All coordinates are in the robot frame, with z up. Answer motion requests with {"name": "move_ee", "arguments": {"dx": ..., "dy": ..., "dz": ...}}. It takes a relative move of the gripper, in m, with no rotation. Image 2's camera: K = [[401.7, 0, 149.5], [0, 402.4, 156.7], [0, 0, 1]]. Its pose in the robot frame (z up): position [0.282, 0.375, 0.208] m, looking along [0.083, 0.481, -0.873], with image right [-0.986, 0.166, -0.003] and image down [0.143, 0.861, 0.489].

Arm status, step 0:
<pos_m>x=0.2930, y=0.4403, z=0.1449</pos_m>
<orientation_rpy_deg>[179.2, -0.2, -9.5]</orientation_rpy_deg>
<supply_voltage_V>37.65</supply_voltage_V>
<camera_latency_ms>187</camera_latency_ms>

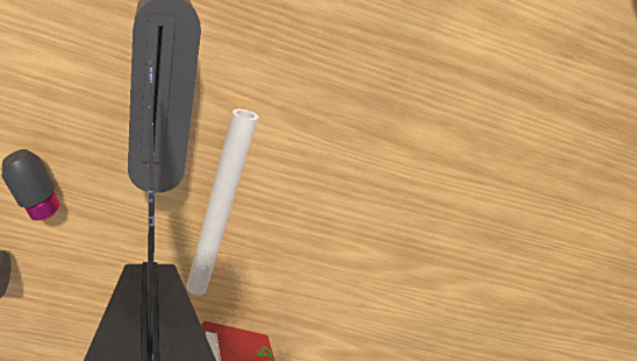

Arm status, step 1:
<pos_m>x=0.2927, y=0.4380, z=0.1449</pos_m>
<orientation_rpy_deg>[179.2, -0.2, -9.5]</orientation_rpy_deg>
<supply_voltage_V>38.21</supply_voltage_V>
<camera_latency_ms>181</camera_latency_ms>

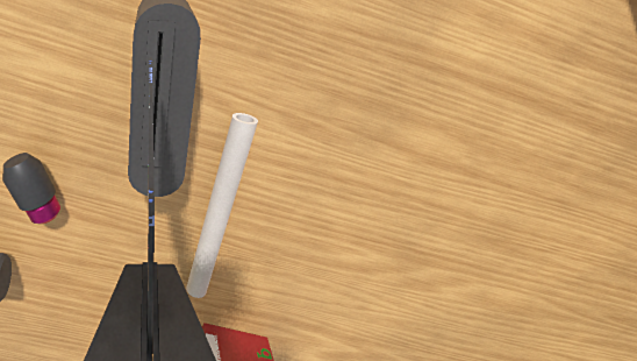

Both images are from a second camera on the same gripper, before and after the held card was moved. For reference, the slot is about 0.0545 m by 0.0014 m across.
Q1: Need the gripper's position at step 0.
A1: x=0.2930, y=0.4403, z=0.1449
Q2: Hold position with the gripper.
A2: {"name": "move_ee", "arguments": {"dx": 0.0000, "dy": 0.0000, "dz": 0.0000}}
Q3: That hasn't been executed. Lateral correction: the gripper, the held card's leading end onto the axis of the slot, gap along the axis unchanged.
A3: {"name": "move_ee", "arguments": {"dx": -0.0028, "dy": -0.0012, "dz": 0.0000}}
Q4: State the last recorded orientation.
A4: [179.2, -0.2, -9.5]
